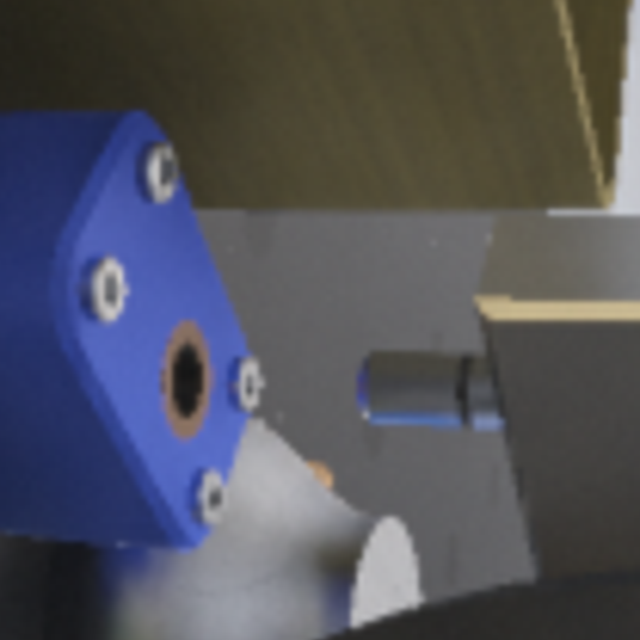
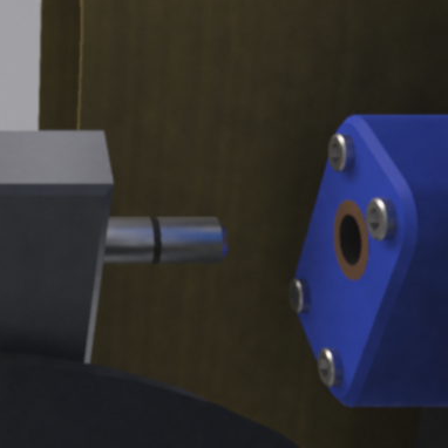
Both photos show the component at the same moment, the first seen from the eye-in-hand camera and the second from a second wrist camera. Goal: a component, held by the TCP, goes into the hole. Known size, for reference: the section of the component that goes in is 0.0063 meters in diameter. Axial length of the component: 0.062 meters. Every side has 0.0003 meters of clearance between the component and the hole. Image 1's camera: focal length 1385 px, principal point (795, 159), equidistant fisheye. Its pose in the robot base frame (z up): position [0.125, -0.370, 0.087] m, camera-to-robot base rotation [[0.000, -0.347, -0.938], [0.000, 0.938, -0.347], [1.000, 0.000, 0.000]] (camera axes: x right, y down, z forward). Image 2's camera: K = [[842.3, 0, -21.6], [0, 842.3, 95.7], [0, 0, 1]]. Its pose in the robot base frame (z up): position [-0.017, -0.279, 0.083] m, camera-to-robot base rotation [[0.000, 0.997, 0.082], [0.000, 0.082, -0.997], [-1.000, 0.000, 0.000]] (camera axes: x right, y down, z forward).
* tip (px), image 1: (365, 386)
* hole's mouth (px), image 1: (186, 380)
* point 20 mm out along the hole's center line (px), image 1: (396, 389)
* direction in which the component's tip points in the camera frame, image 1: [-1.00, 0.00, 0.00]
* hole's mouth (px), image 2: (350, 239)
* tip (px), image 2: (222, 240)
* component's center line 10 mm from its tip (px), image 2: (149, 240)
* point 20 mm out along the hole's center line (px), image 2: (202, 239)
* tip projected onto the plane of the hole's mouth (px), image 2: (350, 240)
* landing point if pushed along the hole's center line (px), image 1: (186, 379)
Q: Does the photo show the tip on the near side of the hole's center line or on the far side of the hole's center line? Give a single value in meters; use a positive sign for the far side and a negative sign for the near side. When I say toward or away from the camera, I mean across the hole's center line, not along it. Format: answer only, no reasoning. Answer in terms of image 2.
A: 0.0001
